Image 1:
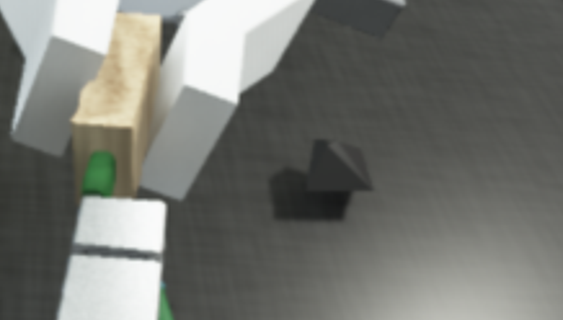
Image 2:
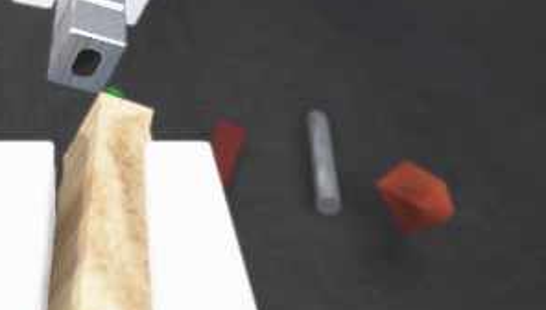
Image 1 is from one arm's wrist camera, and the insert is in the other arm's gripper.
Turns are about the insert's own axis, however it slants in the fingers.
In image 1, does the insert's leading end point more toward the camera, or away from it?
toward
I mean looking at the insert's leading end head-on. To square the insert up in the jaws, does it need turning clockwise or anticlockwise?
clockwise
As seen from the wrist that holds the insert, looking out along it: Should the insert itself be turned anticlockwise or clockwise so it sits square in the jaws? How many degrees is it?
anticlockwise, 22°
